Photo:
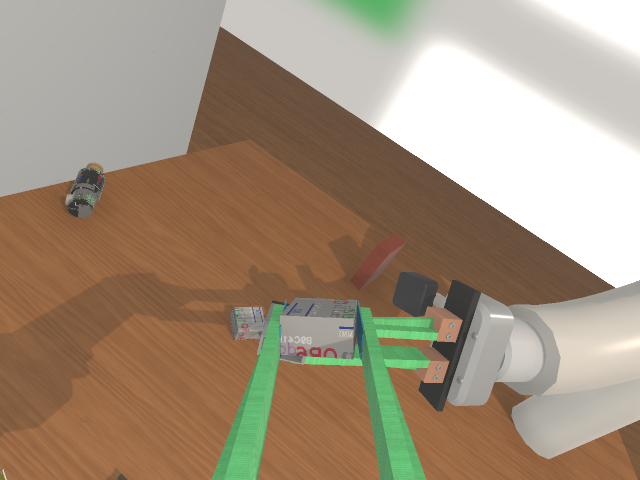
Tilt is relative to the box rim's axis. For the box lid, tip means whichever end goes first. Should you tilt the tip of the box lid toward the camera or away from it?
toward
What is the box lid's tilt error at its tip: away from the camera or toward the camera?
The tip is off by 5° away from the camera.
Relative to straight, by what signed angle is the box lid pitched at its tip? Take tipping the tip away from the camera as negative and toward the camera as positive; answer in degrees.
-5°
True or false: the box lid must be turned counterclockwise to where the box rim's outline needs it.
False
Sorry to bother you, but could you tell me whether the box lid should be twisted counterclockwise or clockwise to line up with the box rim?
Clockwise
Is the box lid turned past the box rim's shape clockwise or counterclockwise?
counterclockwise
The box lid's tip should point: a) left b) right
a
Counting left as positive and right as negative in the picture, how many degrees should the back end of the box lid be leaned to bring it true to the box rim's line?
-9°
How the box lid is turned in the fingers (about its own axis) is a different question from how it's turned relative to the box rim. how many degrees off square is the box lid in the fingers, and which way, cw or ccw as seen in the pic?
2° ccw
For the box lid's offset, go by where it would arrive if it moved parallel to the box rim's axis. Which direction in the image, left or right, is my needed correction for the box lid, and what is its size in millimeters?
Left, 21.5 mm
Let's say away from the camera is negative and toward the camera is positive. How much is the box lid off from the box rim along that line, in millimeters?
+24.8 mm
